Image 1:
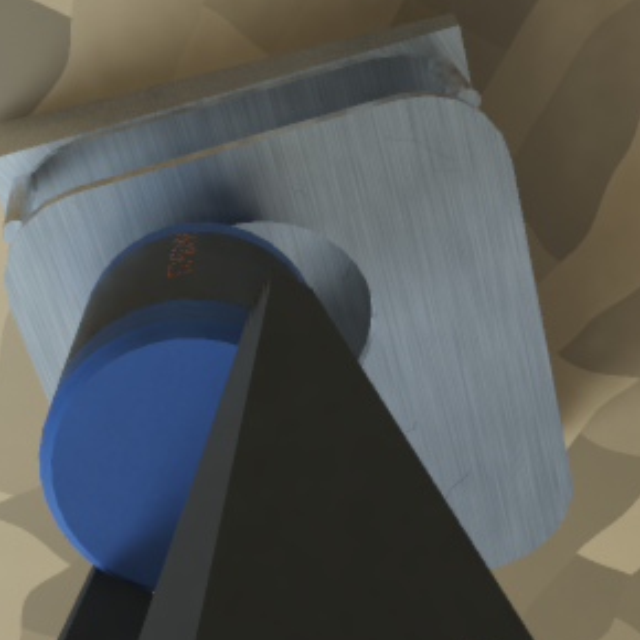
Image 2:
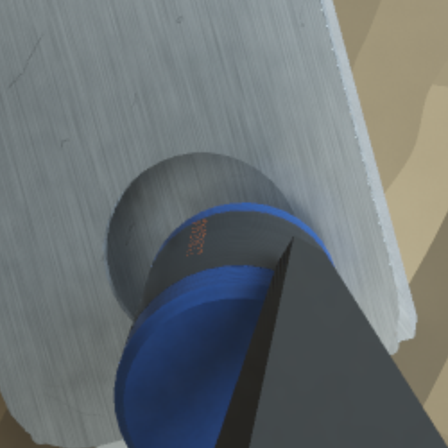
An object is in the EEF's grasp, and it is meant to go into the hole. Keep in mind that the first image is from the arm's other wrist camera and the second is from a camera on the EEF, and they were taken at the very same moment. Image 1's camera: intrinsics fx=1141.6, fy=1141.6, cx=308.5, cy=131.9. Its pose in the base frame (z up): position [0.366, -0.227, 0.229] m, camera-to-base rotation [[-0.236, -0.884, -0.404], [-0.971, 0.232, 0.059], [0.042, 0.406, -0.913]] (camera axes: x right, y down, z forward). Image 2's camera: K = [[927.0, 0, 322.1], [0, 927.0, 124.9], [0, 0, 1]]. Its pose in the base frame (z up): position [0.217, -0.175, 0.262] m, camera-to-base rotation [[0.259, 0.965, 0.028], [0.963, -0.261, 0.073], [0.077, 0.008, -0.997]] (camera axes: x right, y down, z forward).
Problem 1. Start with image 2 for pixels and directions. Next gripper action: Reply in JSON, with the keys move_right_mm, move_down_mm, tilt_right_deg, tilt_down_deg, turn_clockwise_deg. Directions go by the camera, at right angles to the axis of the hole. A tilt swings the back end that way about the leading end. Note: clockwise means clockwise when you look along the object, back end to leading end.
{"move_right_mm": -11.0, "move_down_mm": -7.0, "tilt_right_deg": -5, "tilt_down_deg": -10, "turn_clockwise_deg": 0}

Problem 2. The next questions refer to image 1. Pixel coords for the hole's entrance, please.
[255, 330]

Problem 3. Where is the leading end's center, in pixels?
[202, 331]

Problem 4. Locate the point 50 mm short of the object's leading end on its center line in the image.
[191, 466]

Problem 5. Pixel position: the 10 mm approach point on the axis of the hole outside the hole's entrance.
[261, 359]

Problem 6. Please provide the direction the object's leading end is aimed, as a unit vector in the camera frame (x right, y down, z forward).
[-0.06, -0.21, 0.98]

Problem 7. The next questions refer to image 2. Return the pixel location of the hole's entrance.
[202, 252]

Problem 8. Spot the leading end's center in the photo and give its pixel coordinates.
[243, 290]

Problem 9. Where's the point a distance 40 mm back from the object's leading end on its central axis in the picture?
[238, 374]

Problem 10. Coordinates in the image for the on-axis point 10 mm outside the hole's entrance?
[195, 259]

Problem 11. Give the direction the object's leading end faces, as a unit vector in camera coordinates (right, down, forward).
[-0.06, -0.21, 0.98]

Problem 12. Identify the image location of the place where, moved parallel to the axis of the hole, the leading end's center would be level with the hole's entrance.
[248, 281]

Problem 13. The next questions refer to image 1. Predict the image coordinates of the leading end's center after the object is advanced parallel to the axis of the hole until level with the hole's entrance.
[198, 303]
